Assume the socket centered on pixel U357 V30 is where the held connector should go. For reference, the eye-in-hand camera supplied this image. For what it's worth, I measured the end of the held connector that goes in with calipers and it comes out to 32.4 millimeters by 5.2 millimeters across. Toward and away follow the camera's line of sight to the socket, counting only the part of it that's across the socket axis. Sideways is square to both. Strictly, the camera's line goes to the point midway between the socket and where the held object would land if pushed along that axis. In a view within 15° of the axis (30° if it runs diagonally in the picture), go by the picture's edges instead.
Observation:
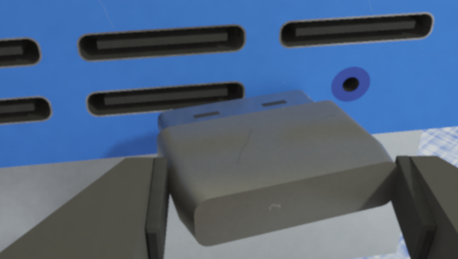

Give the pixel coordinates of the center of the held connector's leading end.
(233, 110)
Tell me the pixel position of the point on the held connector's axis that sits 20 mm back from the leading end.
(268, 158)
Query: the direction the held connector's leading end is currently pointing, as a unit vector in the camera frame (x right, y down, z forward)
[-0.30, -0.35, 0.89]
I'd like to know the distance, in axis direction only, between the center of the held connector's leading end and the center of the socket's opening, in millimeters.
4.1 mm
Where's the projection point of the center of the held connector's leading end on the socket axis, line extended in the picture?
(364, 38)
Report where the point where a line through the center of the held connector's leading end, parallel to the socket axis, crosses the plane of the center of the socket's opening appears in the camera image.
(230, 100)
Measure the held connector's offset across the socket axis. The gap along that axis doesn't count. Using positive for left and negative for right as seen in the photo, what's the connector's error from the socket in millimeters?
+30.5 mm
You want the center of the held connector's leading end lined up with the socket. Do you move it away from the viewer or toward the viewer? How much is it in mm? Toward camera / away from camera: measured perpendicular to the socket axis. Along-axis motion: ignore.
toward, 1.2 mm
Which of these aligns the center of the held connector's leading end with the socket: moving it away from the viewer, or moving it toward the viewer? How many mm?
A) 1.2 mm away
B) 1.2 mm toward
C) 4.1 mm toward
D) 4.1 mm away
B
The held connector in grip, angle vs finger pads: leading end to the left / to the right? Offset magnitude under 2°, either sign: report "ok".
left
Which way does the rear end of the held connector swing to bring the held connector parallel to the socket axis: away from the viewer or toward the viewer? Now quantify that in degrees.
away, 2°
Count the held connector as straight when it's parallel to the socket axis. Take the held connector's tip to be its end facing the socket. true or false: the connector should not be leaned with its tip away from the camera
true
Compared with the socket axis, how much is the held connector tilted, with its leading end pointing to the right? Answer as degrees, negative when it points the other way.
-11
